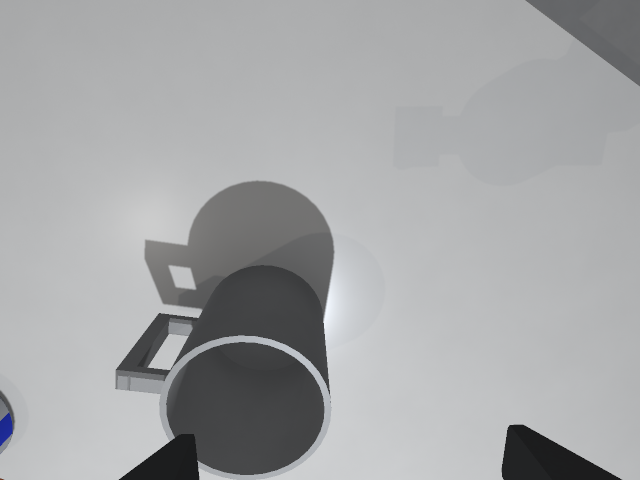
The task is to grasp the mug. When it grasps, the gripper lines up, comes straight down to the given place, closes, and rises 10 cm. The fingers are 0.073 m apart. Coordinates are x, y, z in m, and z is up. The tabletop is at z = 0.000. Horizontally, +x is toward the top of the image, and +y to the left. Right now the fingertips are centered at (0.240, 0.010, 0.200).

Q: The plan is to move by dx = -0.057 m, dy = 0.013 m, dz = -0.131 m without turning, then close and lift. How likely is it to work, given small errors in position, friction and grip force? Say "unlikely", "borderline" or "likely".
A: likely

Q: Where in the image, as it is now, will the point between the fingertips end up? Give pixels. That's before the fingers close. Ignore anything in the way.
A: (303, 359)
